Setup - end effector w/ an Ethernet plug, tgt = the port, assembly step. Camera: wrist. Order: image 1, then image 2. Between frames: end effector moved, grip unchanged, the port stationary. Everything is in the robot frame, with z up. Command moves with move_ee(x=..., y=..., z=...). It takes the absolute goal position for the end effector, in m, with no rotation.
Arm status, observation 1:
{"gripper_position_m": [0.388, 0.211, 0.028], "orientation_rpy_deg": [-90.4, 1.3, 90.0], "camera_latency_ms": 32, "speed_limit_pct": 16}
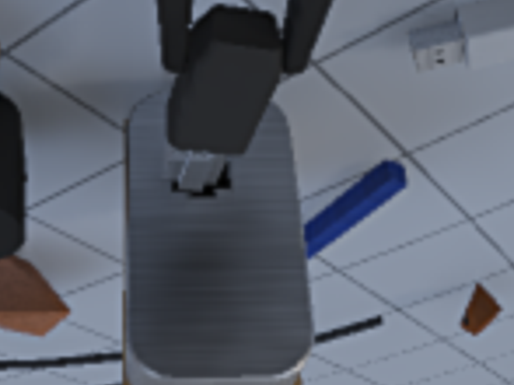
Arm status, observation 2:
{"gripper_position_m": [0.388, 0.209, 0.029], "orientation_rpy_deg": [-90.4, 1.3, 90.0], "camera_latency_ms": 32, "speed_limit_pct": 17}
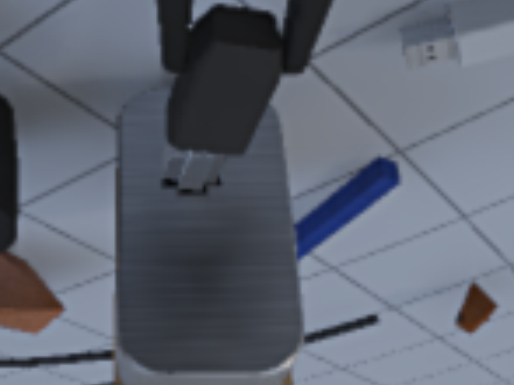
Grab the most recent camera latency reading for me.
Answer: 32 ms

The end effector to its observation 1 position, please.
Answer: move_ee(x=0.388, y=0.211, z=0.028)
